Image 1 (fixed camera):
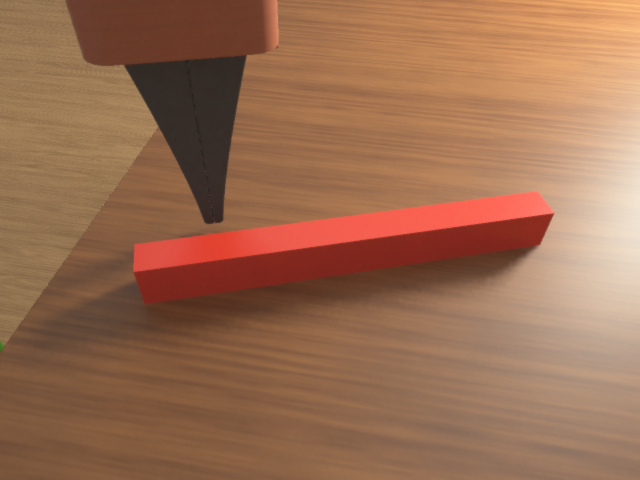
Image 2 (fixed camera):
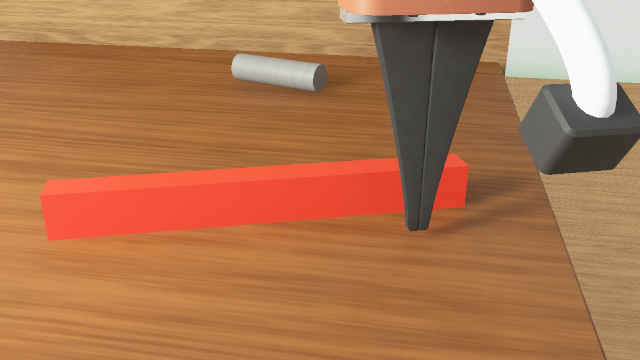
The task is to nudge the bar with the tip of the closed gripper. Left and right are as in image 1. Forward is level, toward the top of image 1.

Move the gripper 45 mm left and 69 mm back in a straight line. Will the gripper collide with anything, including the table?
Yes.
